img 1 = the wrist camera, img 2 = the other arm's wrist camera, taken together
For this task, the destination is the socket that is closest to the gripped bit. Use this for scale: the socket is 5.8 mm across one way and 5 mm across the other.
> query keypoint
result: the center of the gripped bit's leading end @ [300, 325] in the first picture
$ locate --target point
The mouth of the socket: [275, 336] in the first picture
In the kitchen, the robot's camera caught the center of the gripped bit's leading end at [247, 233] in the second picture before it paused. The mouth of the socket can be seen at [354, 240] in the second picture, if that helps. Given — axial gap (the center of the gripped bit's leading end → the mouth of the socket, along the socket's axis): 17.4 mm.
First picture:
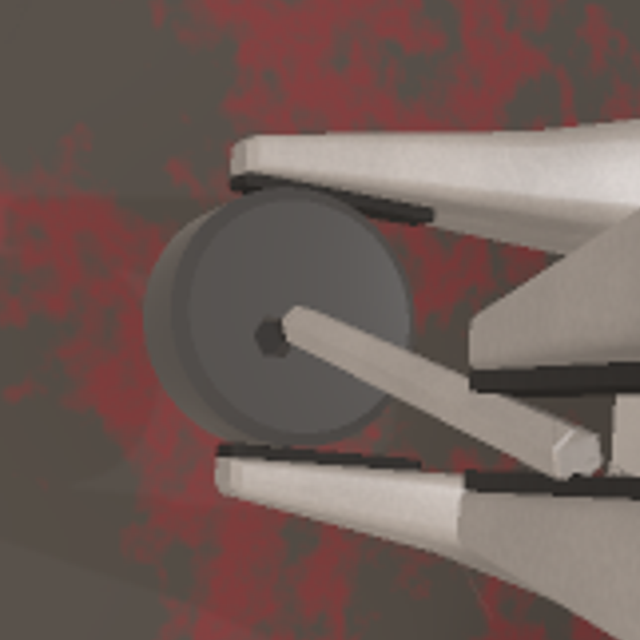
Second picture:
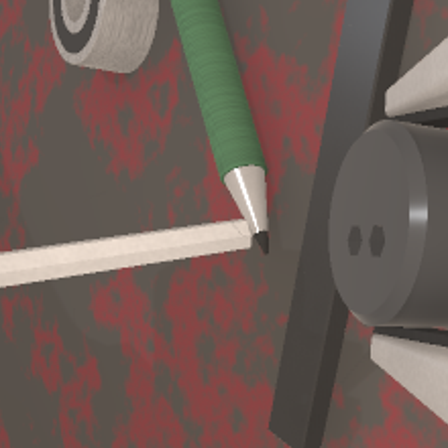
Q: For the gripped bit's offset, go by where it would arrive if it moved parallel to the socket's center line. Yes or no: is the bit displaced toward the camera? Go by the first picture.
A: Yes
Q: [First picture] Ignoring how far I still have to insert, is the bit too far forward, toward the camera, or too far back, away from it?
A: It's too far forward.
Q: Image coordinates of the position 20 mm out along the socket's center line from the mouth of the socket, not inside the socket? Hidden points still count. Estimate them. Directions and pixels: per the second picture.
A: [236, 231]
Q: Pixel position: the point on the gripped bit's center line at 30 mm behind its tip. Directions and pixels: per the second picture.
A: [40, 263]
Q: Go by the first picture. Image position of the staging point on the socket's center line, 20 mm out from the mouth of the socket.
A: [328, 325]
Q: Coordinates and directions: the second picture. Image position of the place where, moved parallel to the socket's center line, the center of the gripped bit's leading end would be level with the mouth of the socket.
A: [348, 241]
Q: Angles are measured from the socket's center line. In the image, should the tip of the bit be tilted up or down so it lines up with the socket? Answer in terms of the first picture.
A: down
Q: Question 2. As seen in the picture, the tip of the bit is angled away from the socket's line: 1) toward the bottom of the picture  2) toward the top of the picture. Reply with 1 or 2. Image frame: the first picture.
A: 2
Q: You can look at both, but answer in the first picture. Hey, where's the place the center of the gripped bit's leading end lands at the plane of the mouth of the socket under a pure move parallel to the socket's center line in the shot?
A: [255, 335]
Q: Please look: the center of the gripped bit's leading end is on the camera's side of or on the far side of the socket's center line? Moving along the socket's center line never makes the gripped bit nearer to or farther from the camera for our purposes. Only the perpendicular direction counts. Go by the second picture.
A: far side
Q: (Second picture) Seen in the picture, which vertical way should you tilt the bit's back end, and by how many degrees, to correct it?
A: Up, 13°
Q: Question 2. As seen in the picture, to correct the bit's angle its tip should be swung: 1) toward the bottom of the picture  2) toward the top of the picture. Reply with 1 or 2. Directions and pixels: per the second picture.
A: 1
